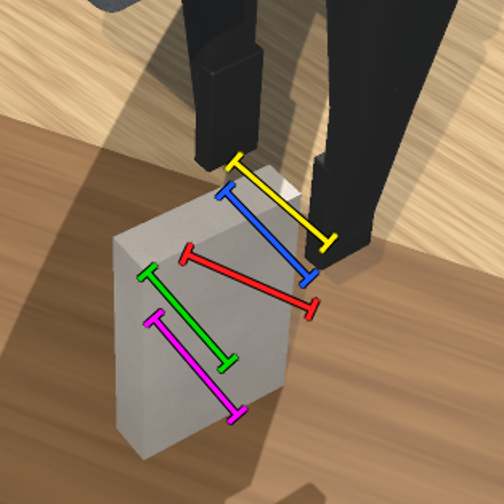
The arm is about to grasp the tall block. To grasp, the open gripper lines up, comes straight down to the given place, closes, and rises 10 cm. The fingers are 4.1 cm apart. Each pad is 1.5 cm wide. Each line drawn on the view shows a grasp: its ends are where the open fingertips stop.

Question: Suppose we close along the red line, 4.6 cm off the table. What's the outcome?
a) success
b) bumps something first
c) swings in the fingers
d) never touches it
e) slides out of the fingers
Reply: a
